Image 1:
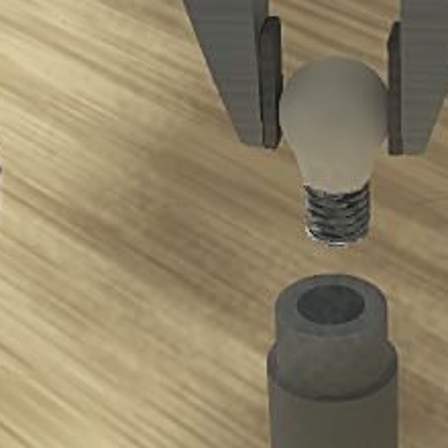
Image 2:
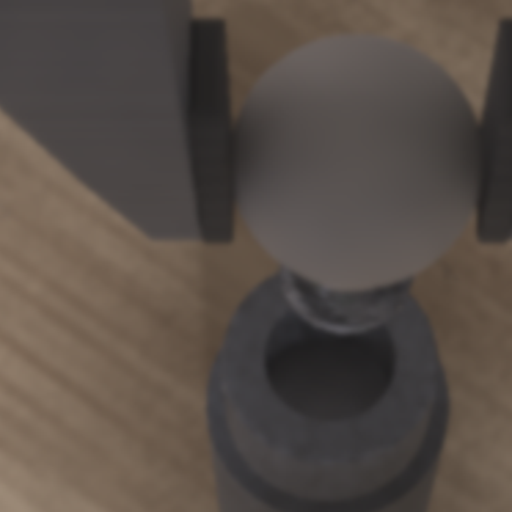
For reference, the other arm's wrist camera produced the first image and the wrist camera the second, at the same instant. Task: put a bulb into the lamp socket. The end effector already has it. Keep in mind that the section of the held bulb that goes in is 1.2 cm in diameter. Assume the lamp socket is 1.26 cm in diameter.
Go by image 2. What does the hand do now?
Swing the bulb's top 2° away from the camera, pivoting on its leading end. Move the bulb 1.0 mm left and 2.7 mm toward the camera. Then push it straight in.
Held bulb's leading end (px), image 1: x=337, y=228
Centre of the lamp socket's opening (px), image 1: x=330, y=304
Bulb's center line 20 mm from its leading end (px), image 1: x=335, y=134
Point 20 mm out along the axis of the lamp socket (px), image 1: x=328, y=212
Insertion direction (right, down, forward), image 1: [0.04, 0.84, 0.55]
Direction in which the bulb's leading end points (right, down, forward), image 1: [0.04, 0.82, 0.58]
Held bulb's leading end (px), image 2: x=346, y=272
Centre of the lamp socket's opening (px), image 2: x=330, y=358
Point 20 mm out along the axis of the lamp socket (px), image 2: x=334, y=278
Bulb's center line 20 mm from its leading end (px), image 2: x=354, y=184
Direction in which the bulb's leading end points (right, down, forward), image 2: [-0.01, 0.37, 0.93]
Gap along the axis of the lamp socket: 15.0 mm
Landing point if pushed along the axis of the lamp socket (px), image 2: x=342, y=331
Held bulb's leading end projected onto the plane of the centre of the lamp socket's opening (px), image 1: x=339, y=296

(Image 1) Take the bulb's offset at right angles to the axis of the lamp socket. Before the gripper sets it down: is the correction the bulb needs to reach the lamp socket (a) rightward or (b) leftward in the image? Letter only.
b

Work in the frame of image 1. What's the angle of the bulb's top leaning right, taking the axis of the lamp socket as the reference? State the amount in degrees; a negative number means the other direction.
0
